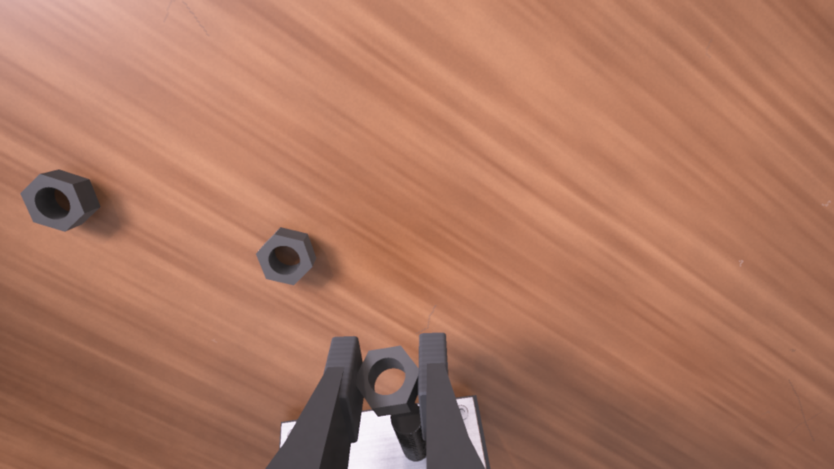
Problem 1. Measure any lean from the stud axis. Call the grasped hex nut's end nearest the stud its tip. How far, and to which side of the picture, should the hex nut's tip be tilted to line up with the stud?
4° to the left
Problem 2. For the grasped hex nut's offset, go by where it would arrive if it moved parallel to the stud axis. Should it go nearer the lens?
Yes
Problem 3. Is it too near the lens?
No
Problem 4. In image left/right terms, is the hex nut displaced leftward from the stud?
Yes
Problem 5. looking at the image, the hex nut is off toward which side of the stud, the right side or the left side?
the left side
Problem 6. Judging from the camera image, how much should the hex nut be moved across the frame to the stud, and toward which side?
1.1 mm toward the right
